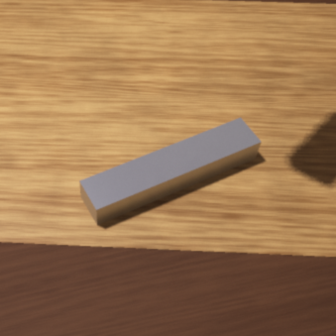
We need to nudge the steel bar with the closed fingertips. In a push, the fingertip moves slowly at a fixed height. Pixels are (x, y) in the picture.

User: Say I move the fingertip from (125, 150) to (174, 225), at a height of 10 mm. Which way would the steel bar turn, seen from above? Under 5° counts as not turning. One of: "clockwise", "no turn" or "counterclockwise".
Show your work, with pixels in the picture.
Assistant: In the picture, it goes mostly down.
The center of mass is at (171, 169).
The push's line passes left of the center of mass.
Pushing down, left of the center of mass, turns it counterclockwise.
Answer: counterclockwise
